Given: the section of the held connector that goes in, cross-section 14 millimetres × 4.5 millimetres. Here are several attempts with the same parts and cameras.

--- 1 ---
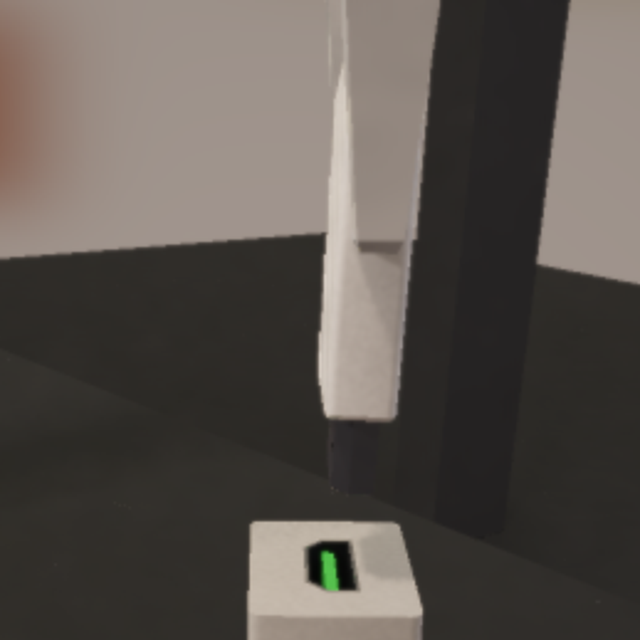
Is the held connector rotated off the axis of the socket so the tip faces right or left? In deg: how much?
2 deg left
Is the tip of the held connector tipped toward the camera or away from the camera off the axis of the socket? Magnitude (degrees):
0 deg
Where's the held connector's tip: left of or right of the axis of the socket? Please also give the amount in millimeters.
1.7 mm right
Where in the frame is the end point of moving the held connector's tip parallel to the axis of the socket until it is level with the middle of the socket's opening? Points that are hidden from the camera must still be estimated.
[344, 564]

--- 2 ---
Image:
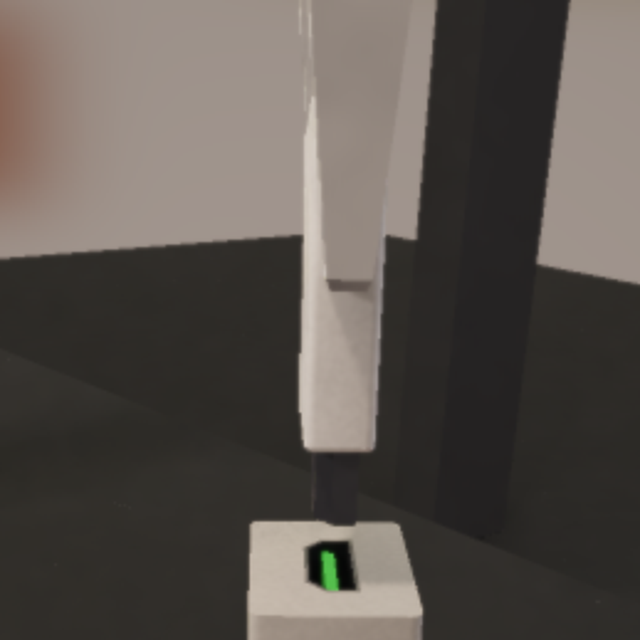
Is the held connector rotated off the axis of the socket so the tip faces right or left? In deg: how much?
0 deg
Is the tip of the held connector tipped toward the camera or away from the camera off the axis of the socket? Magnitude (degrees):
0 deg
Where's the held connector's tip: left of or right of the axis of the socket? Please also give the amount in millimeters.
0.0 mm
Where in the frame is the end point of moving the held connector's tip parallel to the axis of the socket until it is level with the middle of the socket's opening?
[330, 564]

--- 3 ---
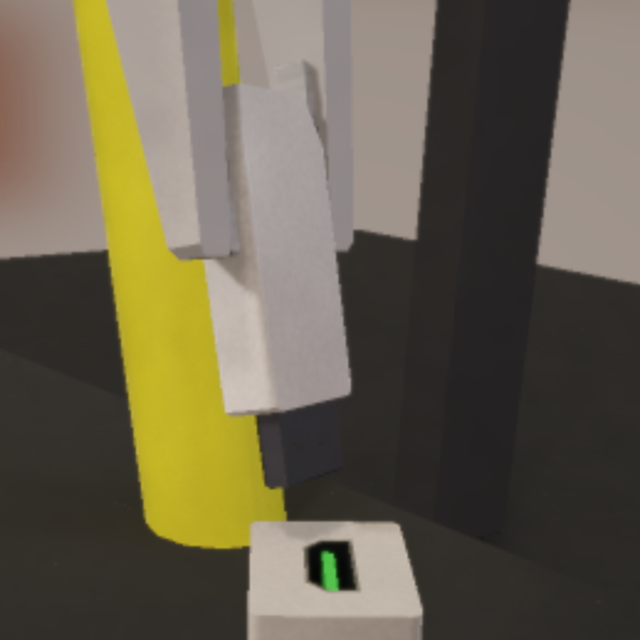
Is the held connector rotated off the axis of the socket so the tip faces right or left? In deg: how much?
9 deg right
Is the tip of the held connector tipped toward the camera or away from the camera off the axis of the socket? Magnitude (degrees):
12 deg toward
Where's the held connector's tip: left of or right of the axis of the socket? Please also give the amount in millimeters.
3.8 mm left
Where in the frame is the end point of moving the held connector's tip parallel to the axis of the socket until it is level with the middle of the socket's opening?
[299, 526]

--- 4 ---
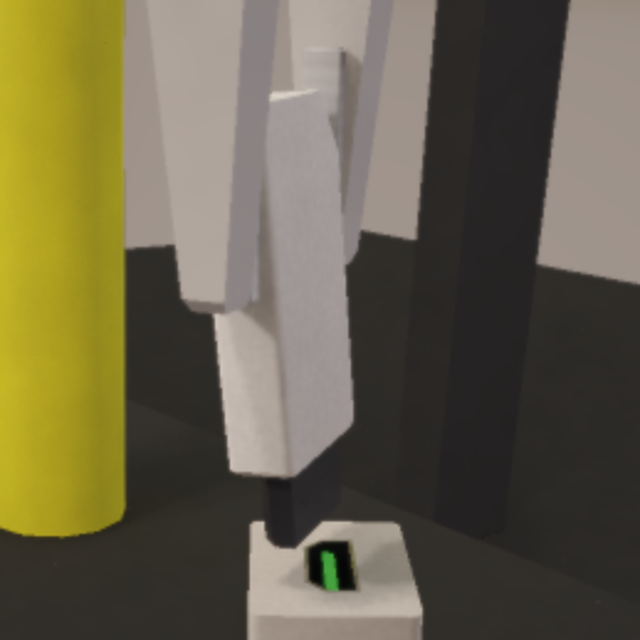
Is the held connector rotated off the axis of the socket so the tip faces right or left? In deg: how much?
6 deg right
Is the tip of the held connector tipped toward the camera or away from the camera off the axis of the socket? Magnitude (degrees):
1 deg away
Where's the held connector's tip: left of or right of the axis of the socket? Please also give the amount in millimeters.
3.4 mm left
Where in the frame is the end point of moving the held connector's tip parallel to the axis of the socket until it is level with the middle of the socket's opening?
[300, 570]

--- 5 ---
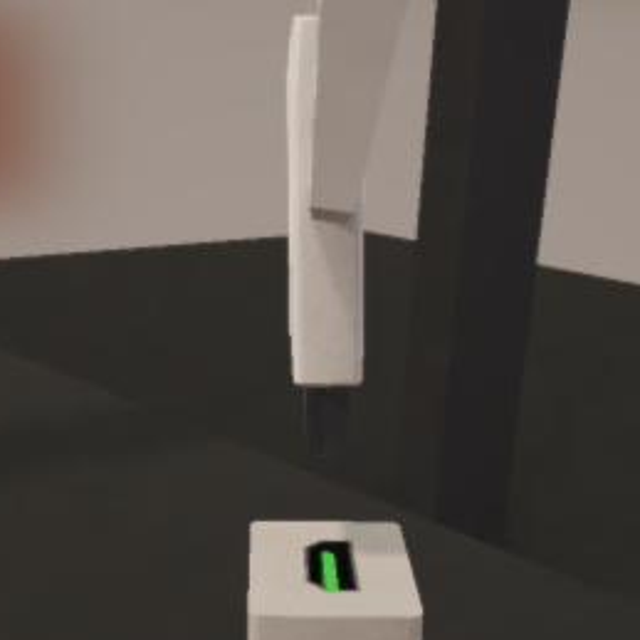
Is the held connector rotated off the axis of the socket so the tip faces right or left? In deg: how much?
2 deg right
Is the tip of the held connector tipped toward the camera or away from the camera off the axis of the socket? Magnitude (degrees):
2 deg away
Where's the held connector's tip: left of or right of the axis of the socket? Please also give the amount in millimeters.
1.1 mm left
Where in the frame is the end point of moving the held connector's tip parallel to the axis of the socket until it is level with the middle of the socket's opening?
[322, 540]

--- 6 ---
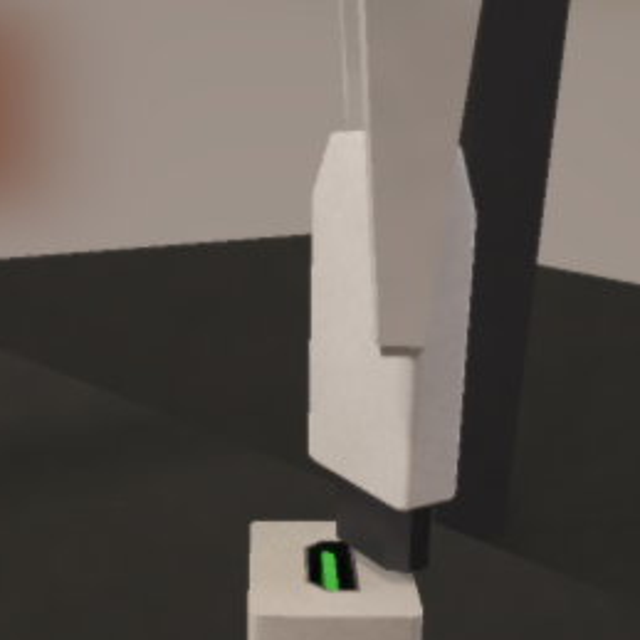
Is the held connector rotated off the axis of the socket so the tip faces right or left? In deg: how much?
0 deg
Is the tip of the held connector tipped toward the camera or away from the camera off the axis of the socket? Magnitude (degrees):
3 deg away
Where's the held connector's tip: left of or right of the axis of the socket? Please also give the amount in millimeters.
5.1 mm right
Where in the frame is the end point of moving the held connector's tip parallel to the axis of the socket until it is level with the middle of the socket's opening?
[374, 564]

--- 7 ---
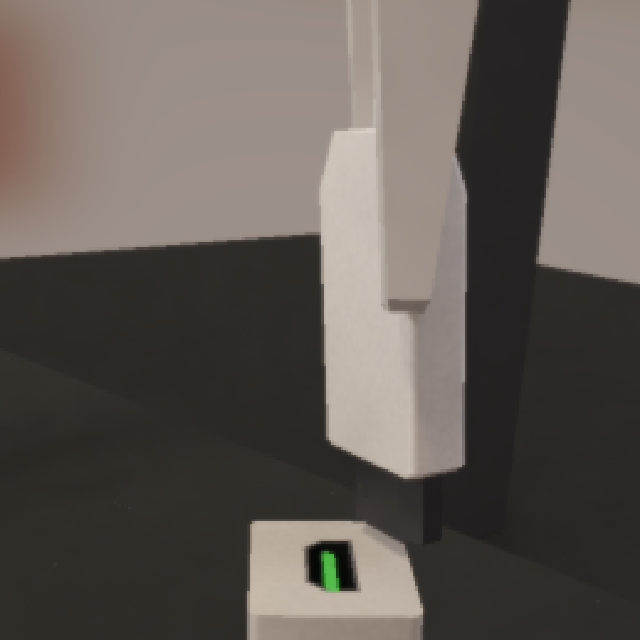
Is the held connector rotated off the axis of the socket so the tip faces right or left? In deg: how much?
4 deg right
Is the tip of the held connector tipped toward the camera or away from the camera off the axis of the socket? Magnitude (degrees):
1 deg toward
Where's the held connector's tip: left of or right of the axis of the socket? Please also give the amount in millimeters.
7.2 mm right
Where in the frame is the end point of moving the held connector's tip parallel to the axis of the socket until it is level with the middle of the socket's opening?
[392, 543]

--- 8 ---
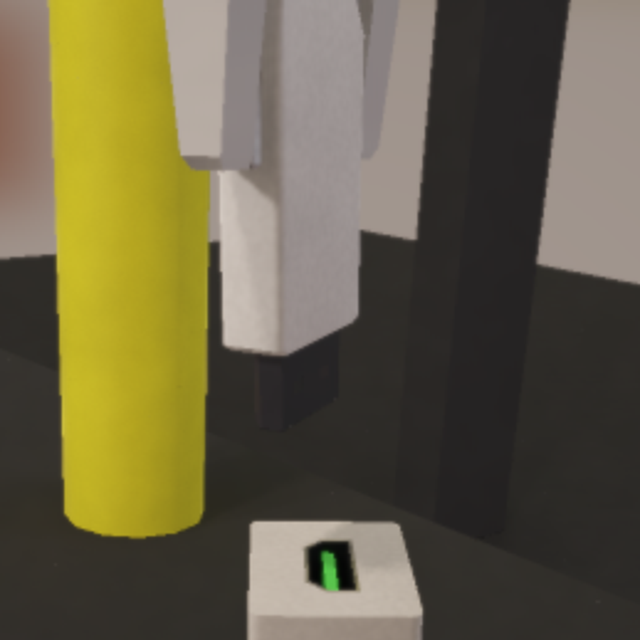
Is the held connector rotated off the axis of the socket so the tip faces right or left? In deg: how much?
1 deg right
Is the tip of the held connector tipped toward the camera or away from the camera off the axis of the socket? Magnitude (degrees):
2 deg away
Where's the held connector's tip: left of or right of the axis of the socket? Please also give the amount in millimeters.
4.6 mm left
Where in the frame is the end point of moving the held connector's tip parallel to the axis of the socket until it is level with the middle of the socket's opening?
[290, 552]
